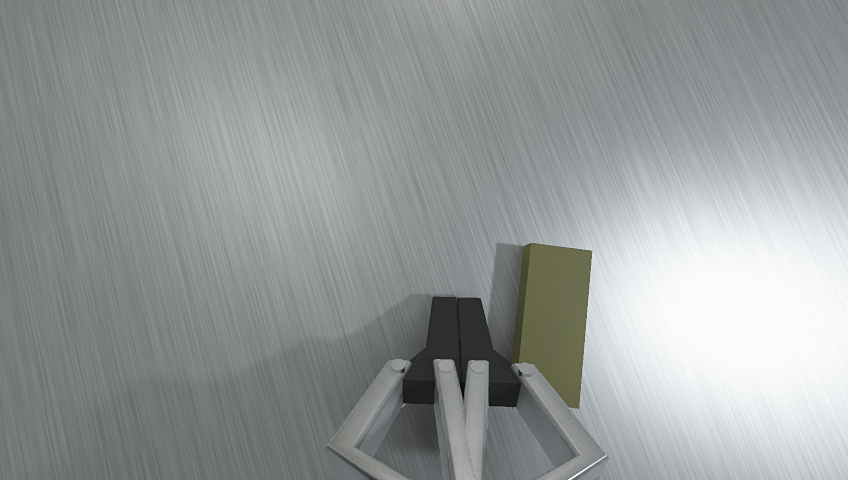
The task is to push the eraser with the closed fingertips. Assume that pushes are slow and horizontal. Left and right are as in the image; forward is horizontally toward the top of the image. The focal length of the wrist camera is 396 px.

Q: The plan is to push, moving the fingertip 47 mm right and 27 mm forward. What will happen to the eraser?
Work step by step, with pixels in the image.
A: The push goes from (456, 308) to (569, 242).
In the image, it goes mostly right.
The center of mass is at (549, 322).
The push's line passes above the center of mass.
Pushing right, above the center of mass, turns it clockwise.
Answer: It slides, and turns clockwise by about 35° (seen from above).
